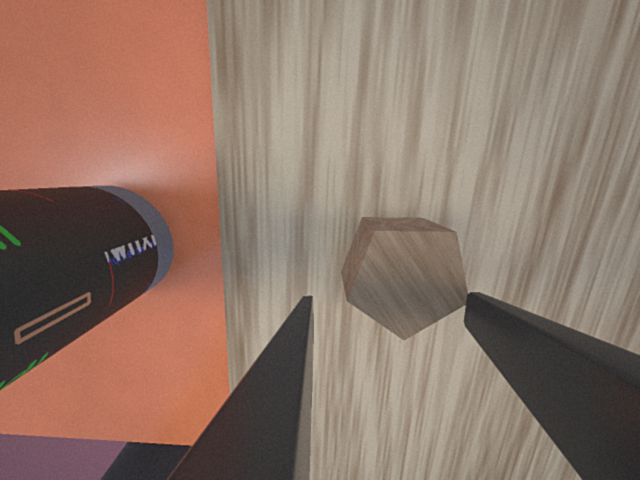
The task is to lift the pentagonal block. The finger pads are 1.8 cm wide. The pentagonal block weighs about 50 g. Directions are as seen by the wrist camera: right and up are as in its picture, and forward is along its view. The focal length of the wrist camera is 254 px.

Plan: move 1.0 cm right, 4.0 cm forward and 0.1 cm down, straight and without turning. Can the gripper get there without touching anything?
No.

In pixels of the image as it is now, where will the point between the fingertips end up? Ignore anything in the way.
(387, 293)

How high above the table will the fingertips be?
0.1 cm
